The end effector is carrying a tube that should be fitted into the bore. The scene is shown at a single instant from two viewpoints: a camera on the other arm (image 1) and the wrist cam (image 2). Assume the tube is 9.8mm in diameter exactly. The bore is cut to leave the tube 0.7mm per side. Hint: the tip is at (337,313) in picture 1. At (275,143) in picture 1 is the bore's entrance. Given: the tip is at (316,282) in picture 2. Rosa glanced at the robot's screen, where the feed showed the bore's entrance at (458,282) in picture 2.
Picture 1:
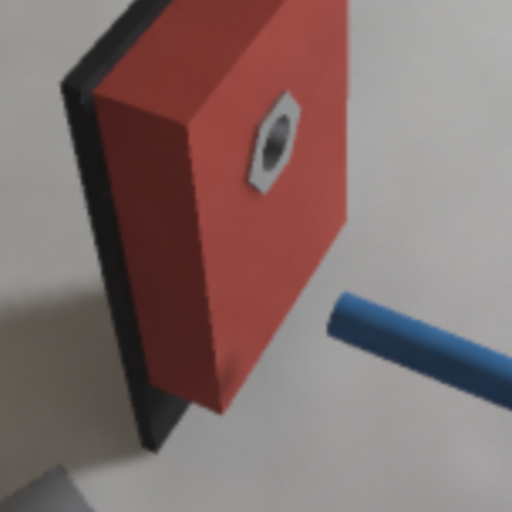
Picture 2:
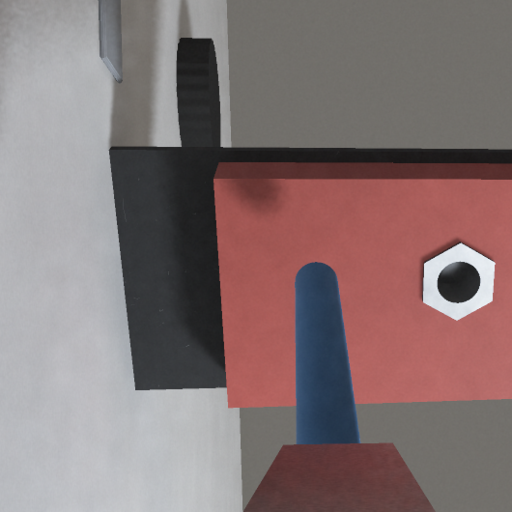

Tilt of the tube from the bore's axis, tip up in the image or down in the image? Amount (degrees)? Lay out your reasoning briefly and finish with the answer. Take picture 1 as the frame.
Tip at (337,313)
30 mm back along its center line: (474,369)
If it were straight, that would be at (474,368)
The difference has a component of 1.0 px down in the image
At about 5.13 px/mm, that's 1.0 / 5.13 = 0.2 mm
Its tail end leans asin(0.2 / 30) = 0° that way
Answer: 0°
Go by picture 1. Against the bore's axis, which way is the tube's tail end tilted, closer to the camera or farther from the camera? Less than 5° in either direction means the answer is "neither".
neither
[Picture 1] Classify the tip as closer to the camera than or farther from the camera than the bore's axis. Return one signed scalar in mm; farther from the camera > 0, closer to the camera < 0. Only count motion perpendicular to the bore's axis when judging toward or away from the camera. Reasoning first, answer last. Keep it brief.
Picture 1: tip at (337,313), bore at (275,143)
Picture 2: tip at (316,282), bore at (458,282)
Let g be the gap along the axis, d the offset away from picture 1's camera, and s the offset downward in picture 1
s ≈ 26.6 mm
In picture 1 it looks 23.1 mm out along the axis: 0.94 g + 0.34 d - 0.02 s = 23.1
In picture 2 it looks -29.1 mm across the axis (right is positive): -0.99 d - 0.16 s = -29.1
Solving: g = 16.1 mm, d = 25.1 mm
Answer: 25.1
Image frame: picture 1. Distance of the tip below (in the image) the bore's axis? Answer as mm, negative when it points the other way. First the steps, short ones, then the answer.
Tip at (337,313), bore at (275,143)
Gap along the axis ≈ 16.0 mm
Pushed straight in, it lands at (267,286)
Its miss has a component of 136.2 px down in the image
Scale that way ≈ 5.12 px/mm
Offset = 136.2 / 5.12 = 26.6 mm
Answer: 26.6
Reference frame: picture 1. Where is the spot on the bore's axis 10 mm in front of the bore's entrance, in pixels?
(324,160)
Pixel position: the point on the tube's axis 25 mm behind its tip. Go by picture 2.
(319,322)
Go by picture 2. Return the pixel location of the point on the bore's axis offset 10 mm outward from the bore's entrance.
(465,296)
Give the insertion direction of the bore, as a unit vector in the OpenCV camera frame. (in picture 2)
[-0.14, -0.41, 0.90]
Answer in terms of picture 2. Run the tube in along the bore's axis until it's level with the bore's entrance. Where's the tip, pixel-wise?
(314,260)
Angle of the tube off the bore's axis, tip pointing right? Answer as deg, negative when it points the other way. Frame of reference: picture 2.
0
